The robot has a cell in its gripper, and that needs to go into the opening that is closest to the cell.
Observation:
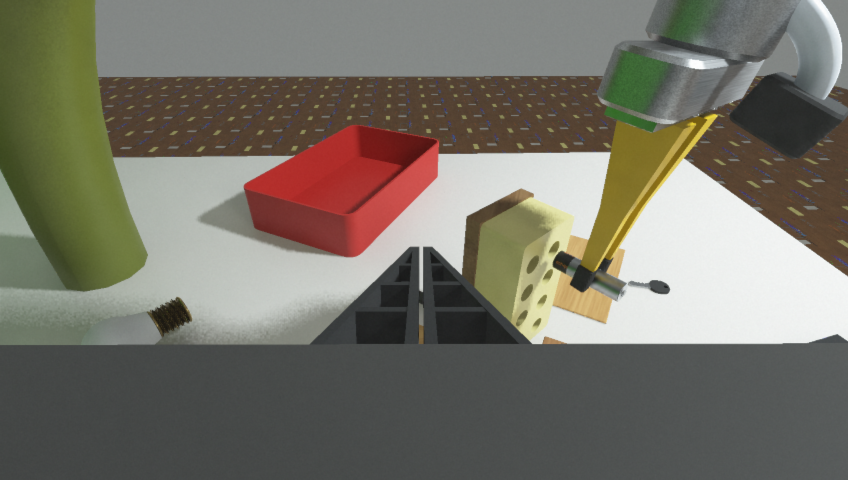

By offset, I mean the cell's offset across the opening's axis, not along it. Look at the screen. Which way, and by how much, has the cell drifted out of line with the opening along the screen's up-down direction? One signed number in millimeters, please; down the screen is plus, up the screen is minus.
+5 mm
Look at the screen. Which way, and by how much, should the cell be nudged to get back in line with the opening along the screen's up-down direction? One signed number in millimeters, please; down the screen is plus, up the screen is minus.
-5 mm
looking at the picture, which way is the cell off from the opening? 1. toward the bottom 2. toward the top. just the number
1
